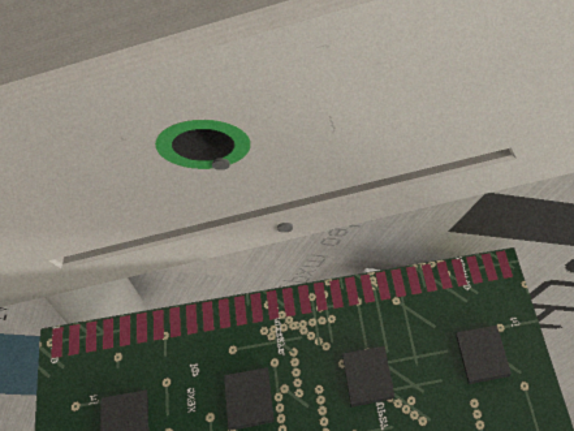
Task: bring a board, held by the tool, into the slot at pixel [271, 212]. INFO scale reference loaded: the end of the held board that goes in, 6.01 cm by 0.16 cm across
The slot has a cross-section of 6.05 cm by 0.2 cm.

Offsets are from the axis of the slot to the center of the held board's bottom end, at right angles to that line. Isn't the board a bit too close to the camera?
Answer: No
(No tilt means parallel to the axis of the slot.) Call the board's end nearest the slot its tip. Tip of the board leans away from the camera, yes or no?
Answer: Yes
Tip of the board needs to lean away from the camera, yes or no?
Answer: No
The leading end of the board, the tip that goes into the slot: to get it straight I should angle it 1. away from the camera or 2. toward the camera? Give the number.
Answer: 2
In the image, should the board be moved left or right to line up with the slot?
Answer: Left
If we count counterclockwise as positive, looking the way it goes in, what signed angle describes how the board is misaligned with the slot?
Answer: -22°
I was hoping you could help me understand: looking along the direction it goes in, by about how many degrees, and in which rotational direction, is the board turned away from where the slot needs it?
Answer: 22° clockwise
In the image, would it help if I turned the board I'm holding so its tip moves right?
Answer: Yes
